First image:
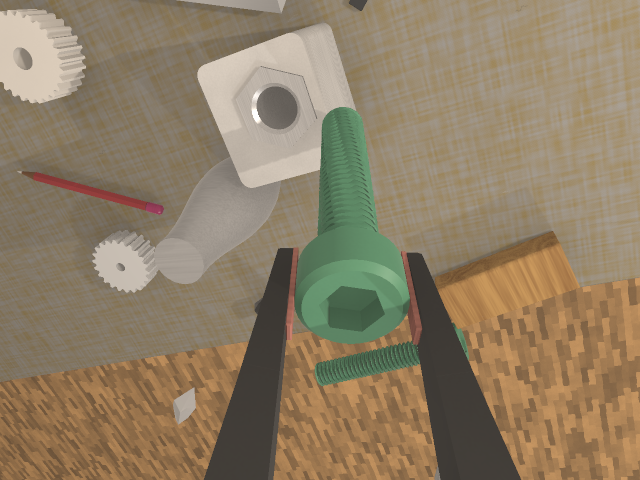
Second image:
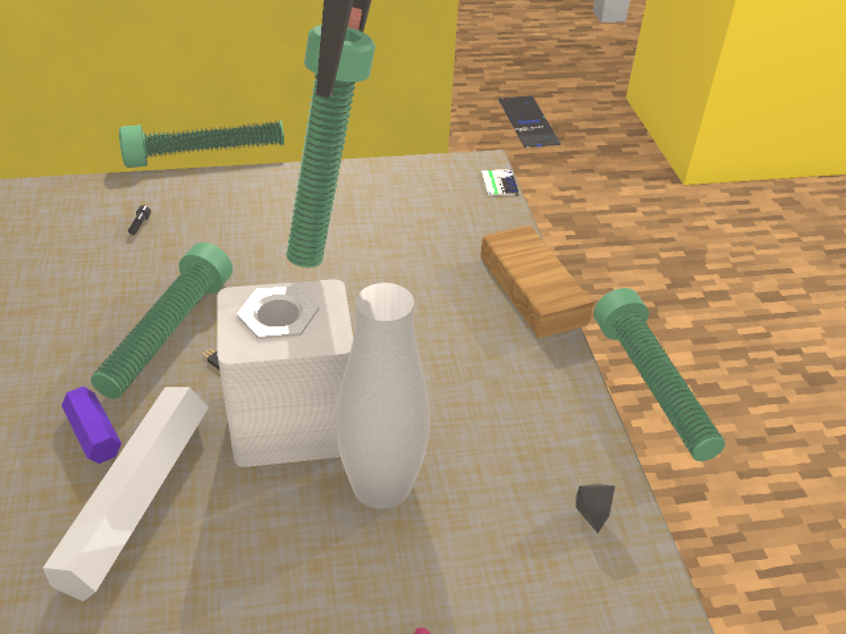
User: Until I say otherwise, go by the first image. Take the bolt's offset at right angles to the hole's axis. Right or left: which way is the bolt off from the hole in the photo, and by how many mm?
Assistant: Right, 34.4 mm
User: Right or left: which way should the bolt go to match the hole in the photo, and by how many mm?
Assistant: Left, 34.4 mm
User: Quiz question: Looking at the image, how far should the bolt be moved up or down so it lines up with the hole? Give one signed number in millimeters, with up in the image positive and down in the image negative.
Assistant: +4.9 mm
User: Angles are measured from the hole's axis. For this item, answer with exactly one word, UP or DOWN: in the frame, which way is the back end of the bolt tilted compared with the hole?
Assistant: DOWN
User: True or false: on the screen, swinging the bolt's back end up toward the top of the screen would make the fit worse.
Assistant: False
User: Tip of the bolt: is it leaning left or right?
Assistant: Left.
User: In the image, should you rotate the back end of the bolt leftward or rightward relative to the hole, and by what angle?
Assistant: Leftward, 9.8°
